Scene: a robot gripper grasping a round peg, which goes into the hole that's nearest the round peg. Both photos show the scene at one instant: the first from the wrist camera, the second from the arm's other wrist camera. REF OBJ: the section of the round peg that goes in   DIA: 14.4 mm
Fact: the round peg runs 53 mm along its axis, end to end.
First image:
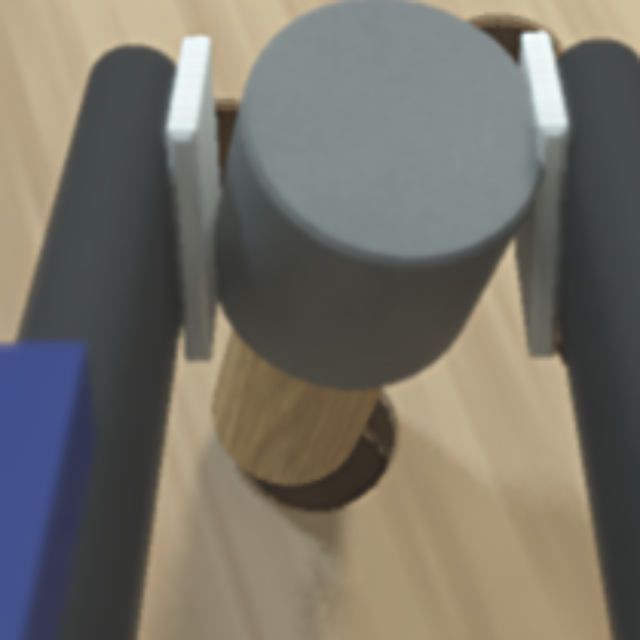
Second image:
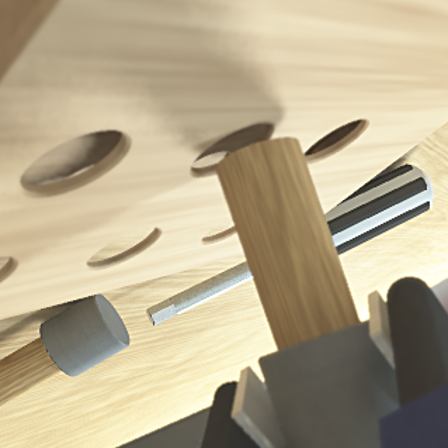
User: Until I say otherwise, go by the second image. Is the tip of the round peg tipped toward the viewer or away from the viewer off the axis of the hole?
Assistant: toward
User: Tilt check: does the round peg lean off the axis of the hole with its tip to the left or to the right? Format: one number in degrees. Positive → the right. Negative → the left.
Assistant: 11
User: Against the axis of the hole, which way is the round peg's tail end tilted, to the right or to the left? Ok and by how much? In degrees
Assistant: left, 11°
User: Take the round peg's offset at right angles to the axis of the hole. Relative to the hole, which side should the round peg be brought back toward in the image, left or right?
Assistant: Left
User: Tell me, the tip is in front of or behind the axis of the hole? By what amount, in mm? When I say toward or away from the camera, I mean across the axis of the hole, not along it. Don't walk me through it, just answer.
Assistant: behind, 0.7 mm
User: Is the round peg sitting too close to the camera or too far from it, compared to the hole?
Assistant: Too far
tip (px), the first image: (287, 410)
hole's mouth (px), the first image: (318, 434)
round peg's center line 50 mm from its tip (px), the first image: (388, 144)
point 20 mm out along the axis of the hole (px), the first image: (311, 347)
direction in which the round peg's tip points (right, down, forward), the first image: [-0.17, 0.53, 0.83]
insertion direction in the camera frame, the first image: [0.01, 0.54, 0.84]
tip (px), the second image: (257, 155)
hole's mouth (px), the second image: (232, 151)
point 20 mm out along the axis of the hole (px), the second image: (292, 258)
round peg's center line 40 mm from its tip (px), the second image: (337, 388)
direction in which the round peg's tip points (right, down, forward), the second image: [-0.33, -0.95, -0.01]
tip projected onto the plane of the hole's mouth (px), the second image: (250, 142)
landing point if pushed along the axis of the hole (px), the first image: (288, 420)
